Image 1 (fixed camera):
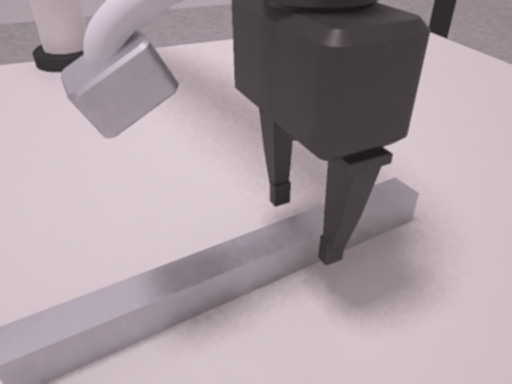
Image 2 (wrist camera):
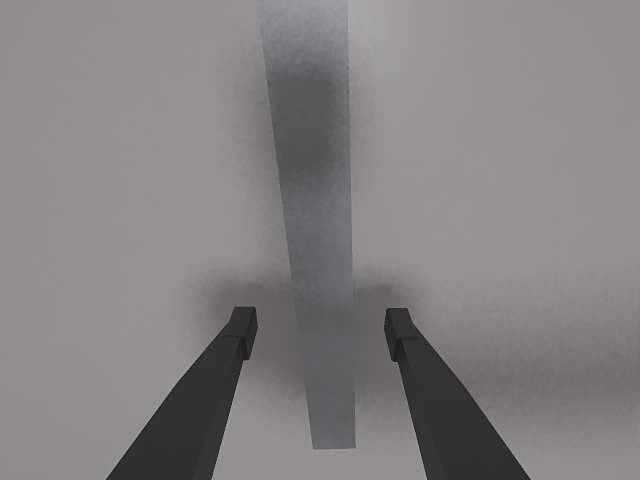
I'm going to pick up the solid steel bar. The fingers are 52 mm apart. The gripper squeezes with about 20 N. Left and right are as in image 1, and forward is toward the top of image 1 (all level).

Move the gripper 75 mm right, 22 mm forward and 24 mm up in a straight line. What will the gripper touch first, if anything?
Nothing
